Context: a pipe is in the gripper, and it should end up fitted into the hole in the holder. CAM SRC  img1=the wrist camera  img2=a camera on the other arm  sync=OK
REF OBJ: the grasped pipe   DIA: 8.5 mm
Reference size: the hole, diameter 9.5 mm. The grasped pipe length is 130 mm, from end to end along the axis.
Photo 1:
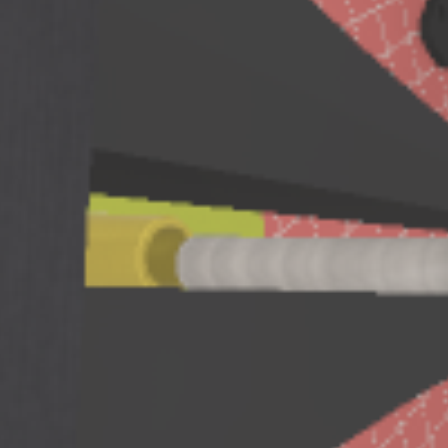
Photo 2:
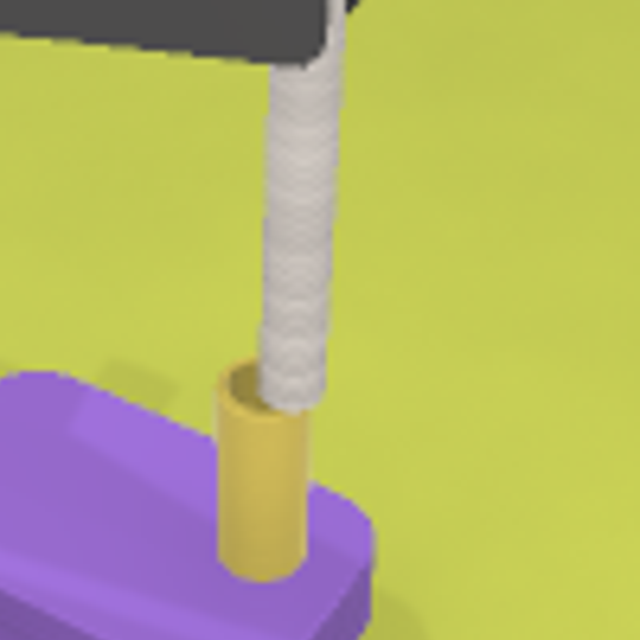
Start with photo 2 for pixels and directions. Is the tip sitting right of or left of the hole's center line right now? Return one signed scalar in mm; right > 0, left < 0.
3.6
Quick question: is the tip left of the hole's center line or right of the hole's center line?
Right
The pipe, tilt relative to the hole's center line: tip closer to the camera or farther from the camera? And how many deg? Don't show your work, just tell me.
Closer, 1°
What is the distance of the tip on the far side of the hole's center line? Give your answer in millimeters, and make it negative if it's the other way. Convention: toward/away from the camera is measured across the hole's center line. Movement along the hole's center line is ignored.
-2.3
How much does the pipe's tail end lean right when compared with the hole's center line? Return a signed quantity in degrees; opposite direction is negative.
1
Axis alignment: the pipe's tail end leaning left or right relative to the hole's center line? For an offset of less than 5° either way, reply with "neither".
neither
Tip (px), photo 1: (195, 263)
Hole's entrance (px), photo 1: (169, 256)
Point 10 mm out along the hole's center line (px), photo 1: (226, 258)
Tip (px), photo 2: (291, 389)
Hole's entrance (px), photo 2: (263, 384)
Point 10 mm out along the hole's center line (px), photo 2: (264, 326)
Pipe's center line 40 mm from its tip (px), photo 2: (302, 132)
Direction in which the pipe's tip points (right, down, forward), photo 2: [-0.02, 0.80, 0.60]
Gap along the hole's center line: 1.3 mm
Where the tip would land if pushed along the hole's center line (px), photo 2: (291, 396)
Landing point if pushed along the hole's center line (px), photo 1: (188, 263)
